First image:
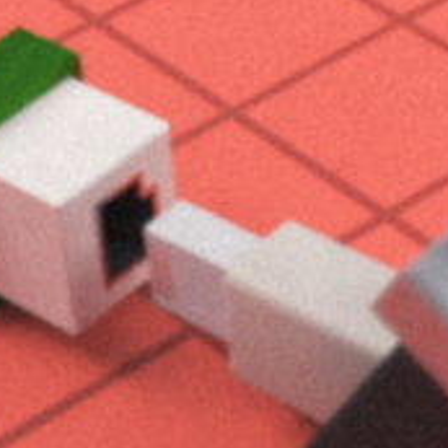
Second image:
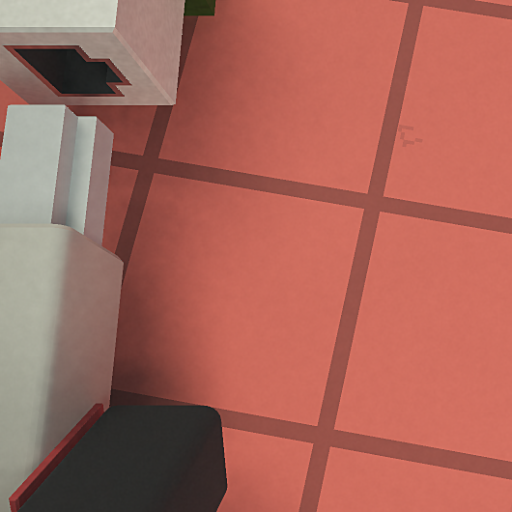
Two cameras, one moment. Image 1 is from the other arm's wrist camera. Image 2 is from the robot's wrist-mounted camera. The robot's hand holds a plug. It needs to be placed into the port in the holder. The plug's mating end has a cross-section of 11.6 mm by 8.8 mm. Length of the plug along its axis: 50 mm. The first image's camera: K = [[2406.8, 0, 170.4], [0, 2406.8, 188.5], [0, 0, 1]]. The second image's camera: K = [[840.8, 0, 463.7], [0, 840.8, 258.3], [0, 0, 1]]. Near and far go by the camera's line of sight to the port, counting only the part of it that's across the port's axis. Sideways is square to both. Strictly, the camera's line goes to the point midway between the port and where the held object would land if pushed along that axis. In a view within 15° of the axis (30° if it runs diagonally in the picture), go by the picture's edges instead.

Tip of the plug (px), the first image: (165, 250)
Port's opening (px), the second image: (67, 72)
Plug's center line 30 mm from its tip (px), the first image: (361, 349)
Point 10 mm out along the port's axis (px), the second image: (58, 147)
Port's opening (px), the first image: (123, 230)
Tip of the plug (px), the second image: (60, 123)
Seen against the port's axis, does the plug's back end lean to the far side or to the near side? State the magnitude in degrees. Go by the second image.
Near side, 0.1°
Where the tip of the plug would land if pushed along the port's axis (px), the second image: (67, 71)
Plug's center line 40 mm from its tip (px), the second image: (18, 462)
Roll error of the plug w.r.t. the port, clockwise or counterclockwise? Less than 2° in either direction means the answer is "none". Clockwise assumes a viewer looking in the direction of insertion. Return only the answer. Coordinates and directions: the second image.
none
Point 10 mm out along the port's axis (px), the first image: (184, 261)
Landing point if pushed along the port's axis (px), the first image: (123, 229)
